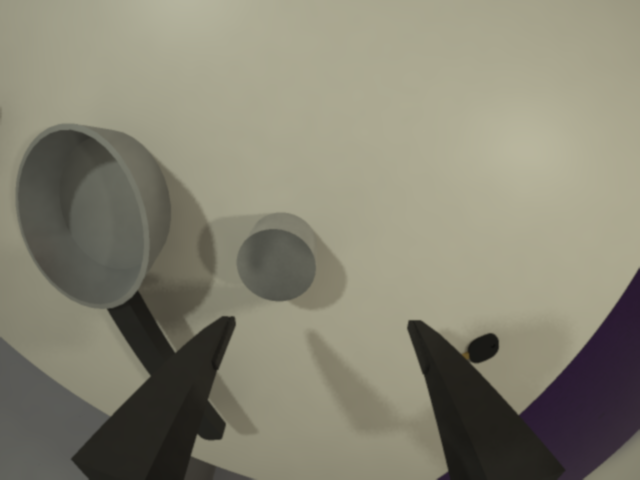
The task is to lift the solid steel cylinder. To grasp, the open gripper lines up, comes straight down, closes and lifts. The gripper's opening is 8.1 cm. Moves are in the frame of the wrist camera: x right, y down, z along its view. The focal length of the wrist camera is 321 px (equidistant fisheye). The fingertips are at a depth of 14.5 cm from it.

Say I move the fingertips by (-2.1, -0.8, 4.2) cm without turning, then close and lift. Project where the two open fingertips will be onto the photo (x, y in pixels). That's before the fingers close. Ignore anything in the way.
(220, 289) and (354, 293)

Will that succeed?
No

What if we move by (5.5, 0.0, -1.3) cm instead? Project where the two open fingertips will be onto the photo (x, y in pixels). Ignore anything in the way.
(356, 329) and (519, 321)

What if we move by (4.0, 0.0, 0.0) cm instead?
(320, 322) and (481, 318)
